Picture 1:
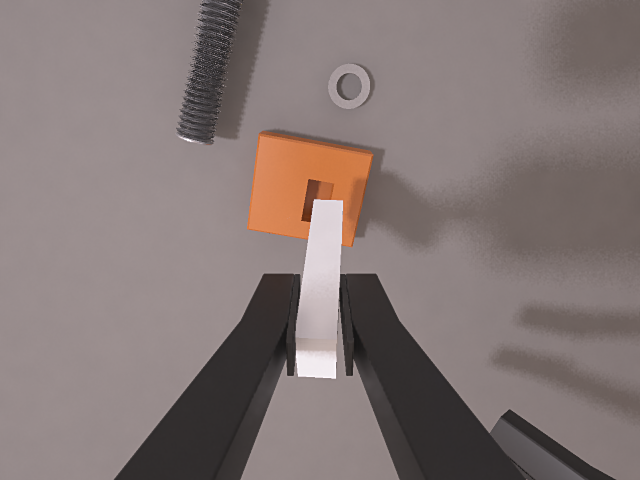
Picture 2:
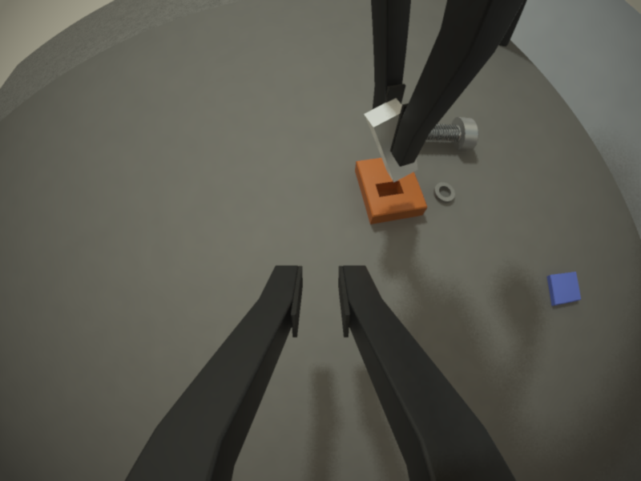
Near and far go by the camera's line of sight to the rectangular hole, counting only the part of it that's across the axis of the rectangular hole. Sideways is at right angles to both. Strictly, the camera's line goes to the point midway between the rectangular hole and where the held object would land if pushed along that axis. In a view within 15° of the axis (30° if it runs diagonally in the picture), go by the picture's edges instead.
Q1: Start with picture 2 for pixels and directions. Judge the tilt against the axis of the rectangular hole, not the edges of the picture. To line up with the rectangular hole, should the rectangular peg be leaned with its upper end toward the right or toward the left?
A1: Its upper end should be leaned toward the right.

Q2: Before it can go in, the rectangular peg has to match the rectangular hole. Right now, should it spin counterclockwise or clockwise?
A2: clockwise

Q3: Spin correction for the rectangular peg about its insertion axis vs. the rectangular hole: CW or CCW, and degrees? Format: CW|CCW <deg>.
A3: CW 10

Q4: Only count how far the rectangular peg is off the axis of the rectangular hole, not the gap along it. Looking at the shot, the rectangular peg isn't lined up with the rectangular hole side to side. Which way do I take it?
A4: Left

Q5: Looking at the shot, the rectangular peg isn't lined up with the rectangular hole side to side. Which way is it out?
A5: Right

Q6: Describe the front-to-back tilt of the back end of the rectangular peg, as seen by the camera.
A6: Leaning toward the camera

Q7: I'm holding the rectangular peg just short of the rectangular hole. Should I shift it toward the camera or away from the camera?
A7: I should shift it away from the camera.

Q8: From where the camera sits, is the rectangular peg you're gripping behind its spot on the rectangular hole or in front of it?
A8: In front

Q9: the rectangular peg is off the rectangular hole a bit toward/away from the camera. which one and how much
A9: toward, 2.2 mm
